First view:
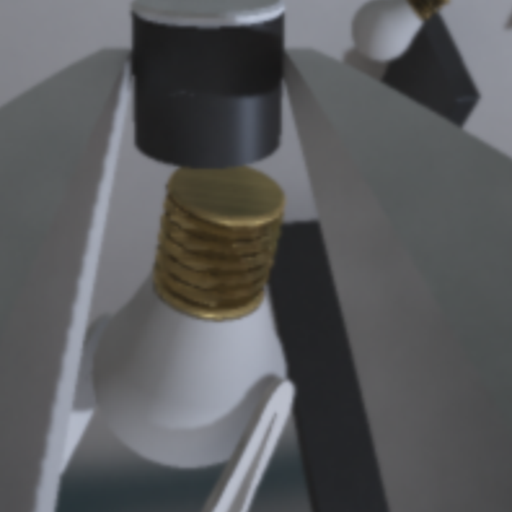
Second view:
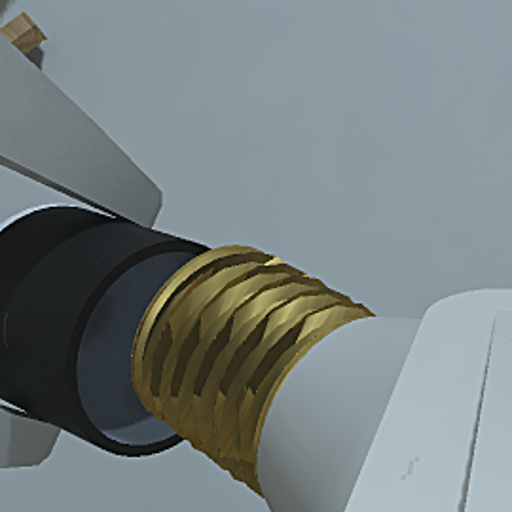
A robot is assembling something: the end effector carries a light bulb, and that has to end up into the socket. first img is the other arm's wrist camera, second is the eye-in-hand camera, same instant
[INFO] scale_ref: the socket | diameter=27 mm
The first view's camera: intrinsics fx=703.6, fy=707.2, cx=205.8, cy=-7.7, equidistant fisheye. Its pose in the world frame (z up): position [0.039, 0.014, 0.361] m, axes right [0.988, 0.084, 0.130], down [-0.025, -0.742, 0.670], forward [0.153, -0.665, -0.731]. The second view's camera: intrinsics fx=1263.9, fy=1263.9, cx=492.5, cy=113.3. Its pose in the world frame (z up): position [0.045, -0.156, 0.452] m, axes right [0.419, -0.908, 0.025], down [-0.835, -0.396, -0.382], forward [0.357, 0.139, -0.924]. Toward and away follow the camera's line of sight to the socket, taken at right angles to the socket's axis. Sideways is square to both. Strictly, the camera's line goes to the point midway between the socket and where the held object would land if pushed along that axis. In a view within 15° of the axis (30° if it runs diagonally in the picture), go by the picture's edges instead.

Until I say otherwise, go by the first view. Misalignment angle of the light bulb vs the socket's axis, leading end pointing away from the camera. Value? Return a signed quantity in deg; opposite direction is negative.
-4
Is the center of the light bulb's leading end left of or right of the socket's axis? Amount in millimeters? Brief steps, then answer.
Leading end at (228, 187), socket at (207, 139)
Gap along the axis ≈ 9.9 mm
Pushed straight in, it lands at (228, 143)
Its miss has a component of 21.0 px right
Scale that way ≈ 4.87 px/mm
Offset = 21.0 / 4.87 = 4.3 mm
=> Right, 4.3 mm
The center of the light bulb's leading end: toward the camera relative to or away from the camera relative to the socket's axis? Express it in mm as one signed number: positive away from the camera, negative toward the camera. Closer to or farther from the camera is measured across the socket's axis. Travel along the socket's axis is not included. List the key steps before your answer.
The first view: leading end at (228, 187), socket at (207, 139)
The second view: leading end at (208, 331), socket at (162, 348)
Let g be the gap along the axis, d the offset away from the first view's camera, and s the offset to the right in the first view
s ≈ 4.3 mm
In the first view it looks 10.1 mm out along the axis: 0.93 g - 0.37 d + 0.01 s = 10.1
In the second view it looks 4.6 mm out along the axis: 0.66 g + 0.75 d - 0.03 s = 4.6
Solving: g = 9.9 mm, d = -2.4 mm
=> -2.4
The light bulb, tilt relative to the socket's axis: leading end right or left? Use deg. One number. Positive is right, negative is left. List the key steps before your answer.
Leading end at (228, 187)
50 mm back along its center line: (192, 359)
If it were straight, that would be at (224, 370)
The difference has a component of 32.9 px left
At about 4.17 px/mm, that's 32.9 / 4.17 = 7.9 mm
Its tail end leans asin(7.9 / 50) = 9° that way, so its leading end points right
=> 9
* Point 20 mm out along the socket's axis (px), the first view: (207, 223)
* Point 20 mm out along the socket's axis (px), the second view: (259, 386)
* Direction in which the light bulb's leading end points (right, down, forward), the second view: [-0.75, -0.30, 0.59]
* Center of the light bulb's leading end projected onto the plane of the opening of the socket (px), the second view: (162, 314)
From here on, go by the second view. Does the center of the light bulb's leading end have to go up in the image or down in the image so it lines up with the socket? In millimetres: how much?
Down, 4.3 mm
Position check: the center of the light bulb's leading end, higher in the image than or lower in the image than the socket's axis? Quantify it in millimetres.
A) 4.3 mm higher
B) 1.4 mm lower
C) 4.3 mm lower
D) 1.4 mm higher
A
